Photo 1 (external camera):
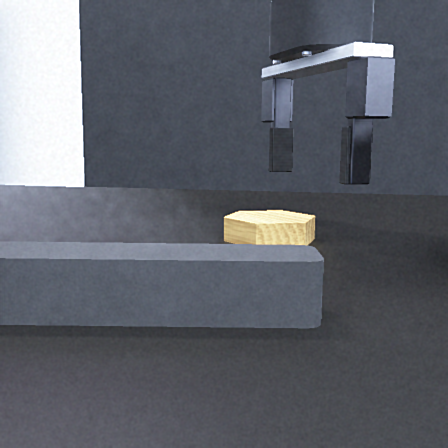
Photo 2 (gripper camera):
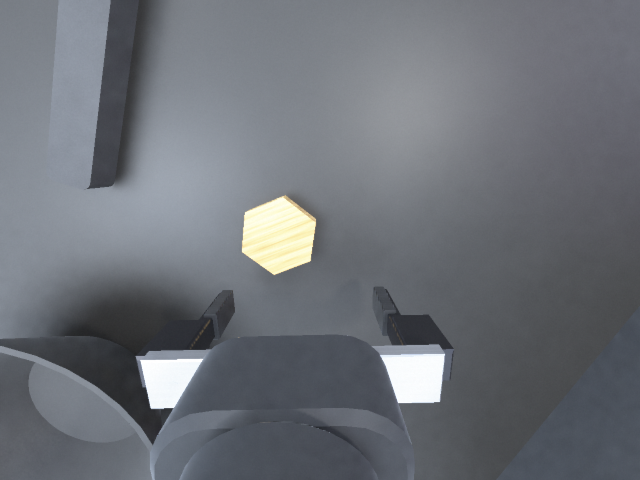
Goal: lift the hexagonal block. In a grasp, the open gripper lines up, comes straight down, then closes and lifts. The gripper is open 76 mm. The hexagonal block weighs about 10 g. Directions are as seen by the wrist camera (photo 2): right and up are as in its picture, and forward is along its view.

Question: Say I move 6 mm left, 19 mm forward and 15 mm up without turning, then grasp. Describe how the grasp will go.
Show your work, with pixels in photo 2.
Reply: Open fingertips: (233, 269) and (357, 267)
Their height above the table: 9 mm
Way in: clear.
The fingers overlap it by 3 mm from their tips.
They only catch its edge, so the first finger pushes it aside.
Answer: A finger catches its edge, and pushes it aside.
